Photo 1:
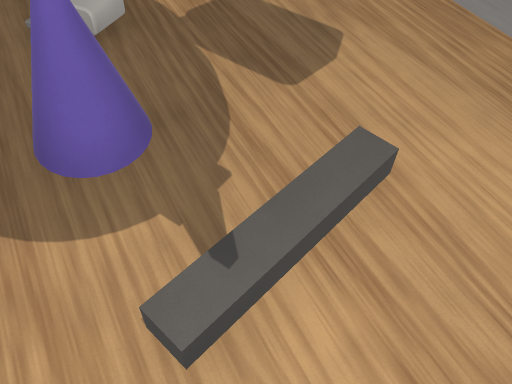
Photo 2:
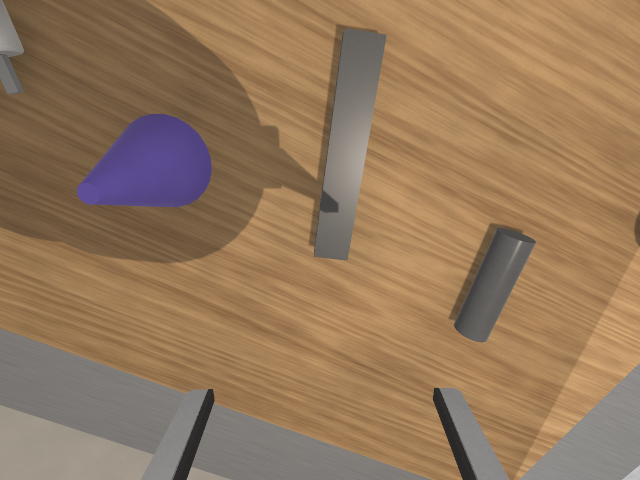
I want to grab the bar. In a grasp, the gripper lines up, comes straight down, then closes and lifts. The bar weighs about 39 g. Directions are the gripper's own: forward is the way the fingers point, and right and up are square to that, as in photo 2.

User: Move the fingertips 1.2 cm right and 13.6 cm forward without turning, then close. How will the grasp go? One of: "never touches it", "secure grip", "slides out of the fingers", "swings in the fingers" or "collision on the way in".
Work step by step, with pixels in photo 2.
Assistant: Open fingertips: [293, 228] and [388, 227]
Their height above the table: 0.6 cm
Way in: clear.
The fingers overlap it by 1.0 cm from their tips.
Width at the pads: 2.1 cm
Once gripped, the pads press on it about 5° from head-on.
Weight: about 39 g
Center of mass: [345, 156], 4.6 cm horizontally from the middle of where it's gripped
The pads can hold that.
Answer: secure grip

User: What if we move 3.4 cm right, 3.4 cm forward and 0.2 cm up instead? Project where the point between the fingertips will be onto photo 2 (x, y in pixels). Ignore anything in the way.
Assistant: [416, 316]
